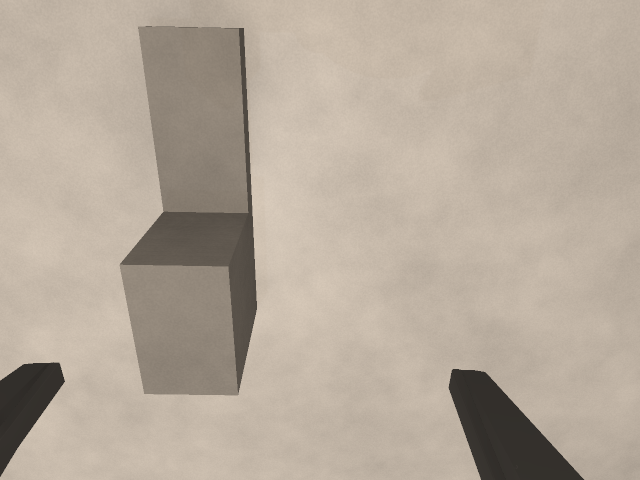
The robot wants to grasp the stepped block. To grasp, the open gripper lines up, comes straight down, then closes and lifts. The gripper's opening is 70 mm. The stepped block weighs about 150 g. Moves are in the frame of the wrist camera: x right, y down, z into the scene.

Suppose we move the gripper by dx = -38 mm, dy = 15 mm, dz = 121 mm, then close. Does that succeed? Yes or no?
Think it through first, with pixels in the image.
Open fingertips: (130, 326) and (287, 328)
Their height above the table: 33 mm
Way in: clear.
The fingers overlap it by 29 mm from their tips.
Width at the pads: 37 mm
Once gripped, the pads press on it head-on.
Weight: about 150 g
Center of mass: (202, 258), 31 mm horizontally from the middle of where it's gripped
The pads can hold that.
Answer: Yes
